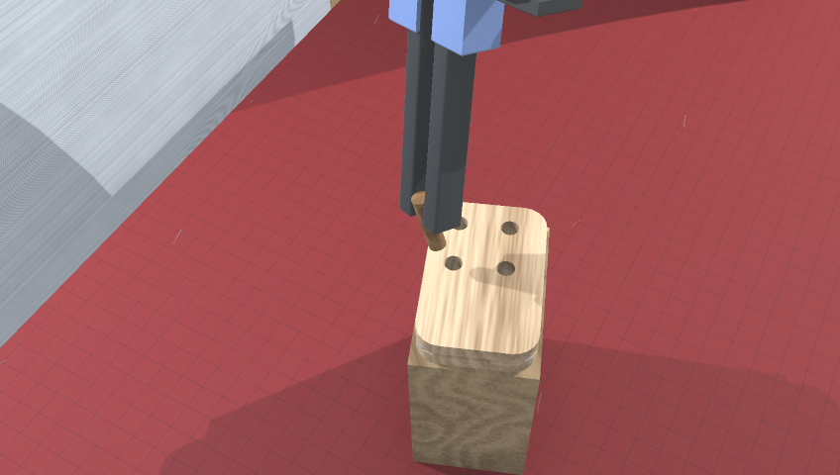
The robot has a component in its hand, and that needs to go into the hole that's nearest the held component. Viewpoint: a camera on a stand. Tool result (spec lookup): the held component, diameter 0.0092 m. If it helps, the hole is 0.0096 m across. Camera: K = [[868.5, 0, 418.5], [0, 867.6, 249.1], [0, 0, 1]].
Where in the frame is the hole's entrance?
[453, 263]

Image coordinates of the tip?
[437, 244]

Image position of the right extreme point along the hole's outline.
[462, 263]

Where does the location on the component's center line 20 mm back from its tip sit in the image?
[427, 217]

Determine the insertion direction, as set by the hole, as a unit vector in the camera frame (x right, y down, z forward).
[0.02, 0.62, 0.79]

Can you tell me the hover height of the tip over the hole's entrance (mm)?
16.6

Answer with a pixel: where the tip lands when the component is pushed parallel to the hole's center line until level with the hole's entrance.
[437, 264]

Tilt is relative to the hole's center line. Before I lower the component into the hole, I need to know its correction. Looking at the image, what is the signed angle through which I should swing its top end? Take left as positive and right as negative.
-14°

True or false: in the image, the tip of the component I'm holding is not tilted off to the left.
True

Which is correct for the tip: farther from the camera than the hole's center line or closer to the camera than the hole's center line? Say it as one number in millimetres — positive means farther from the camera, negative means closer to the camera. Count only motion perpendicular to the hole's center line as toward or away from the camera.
-0.9

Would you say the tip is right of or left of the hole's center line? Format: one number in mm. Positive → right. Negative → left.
-8.1

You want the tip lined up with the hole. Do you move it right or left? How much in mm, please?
8.1 mm right

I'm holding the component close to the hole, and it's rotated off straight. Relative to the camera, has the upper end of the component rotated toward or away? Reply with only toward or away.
away

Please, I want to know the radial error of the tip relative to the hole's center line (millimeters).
8.2

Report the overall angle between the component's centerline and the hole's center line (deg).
15
